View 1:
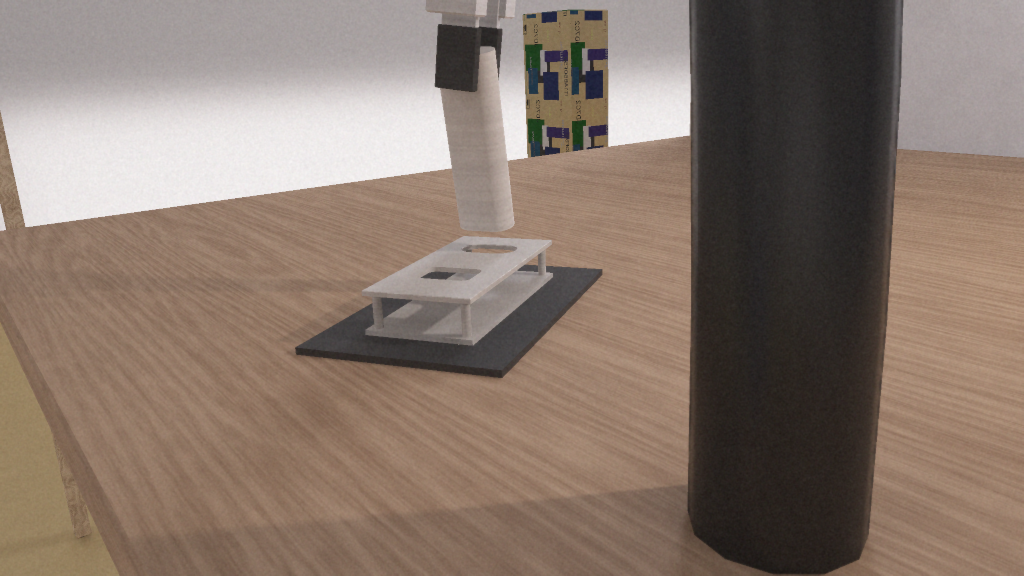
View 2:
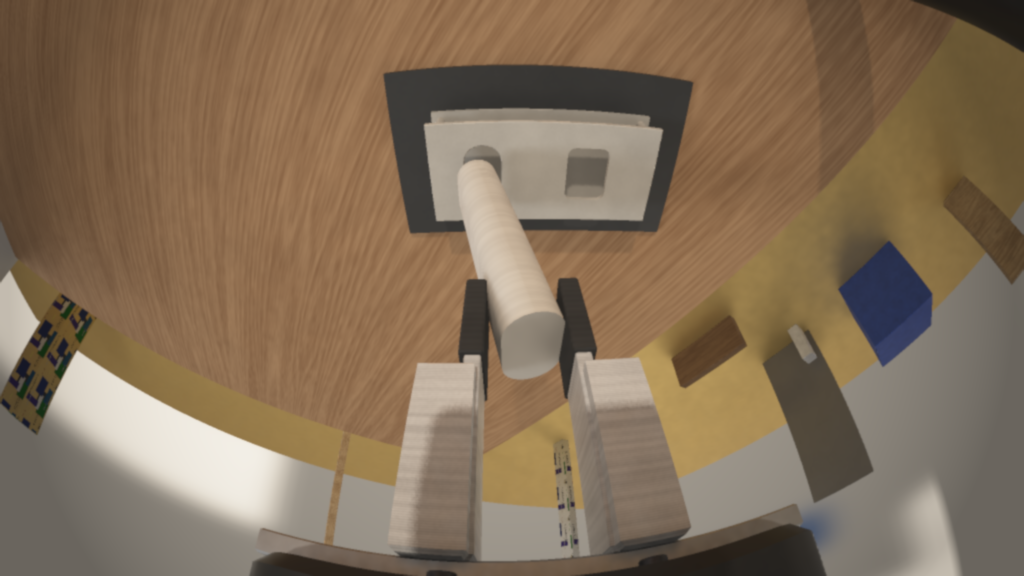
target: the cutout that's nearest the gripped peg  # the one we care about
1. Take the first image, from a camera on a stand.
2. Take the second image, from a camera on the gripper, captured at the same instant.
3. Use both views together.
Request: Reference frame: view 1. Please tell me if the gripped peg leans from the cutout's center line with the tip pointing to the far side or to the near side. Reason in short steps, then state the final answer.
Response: If it were straight, the gripped peg would be seen about 78° from end-on
It's seen about 67° from end-on
Its rear end leans 78 - 67 = 11° to the near side, so its tip points to the far side
=> far side
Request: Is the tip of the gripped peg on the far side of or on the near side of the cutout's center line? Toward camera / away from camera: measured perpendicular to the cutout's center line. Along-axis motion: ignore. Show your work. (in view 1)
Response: View 1: tip at (487, 224), cutout at (488, 248)
View 2: tip at (477, 189), cutout at (483, 174)
Let g be the gap along the axis, d the offset away from view 1's camera, and s the offset to the right in view 1
s ≈ -0.4 mm
In view 1 it looks 15.3 mm out along the axis: 0.97 g + 0.24 d = 15.3
In view 2 it looks -2.4 mm across the axis (right is positive): -0.87 d - 0.5 s = -2.4
Solving: g = 15.0 mm, d = 3.0 mm
=> far side
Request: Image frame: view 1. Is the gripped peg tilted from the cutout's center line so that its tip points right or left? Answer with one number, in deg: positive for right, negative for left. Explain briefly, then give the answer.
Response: Tip at (487, 224)
50 mm back along its center line: (477, 148)
If it were straight, that would be at (483, 144)
The difference has a component of 6.0 px left
At about 1.65 px/mm, that's 6.0 / 1.65 = 3.6 mm
Its rear end leans asin(3.6 / 50) = 4° that way, so its tip points right
=> +4
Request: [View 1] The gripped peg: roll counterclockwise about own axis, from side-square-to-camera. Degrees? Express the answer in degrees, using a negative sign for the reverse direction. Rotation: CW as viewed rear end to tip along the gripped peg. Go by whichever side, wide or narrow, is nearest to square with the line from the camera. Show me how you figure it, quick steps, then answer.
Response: Across its tip, its midline runs from (461, 223) to (513, 225)
Square to the camera, that would run from (459, 227) to (514, 220)
So it's rolled about 25° clockwise
=> -25
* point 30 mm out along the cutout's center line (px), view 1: (486, 201)
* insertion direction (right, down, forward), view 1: [0.04, 0.96, 0.28]
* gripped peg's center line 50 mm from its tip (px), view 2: (496, 243)
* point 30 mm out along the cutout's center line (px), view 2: (480, 201)
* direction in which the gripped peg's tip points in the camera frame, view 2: [-0.24, -0.67, 0.70]
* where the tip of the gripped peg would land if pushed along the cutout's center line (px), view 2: (478, 177)
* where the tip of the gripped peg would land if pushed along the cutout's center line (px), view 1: (488, 247)
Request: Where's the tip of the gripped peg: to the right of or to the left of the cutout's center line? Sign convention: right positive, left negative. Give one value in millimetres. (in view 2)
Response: -2.4
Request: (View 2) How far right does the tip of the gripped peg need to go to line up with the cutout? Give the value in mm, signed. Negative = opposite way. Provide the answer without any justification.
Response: +2.4
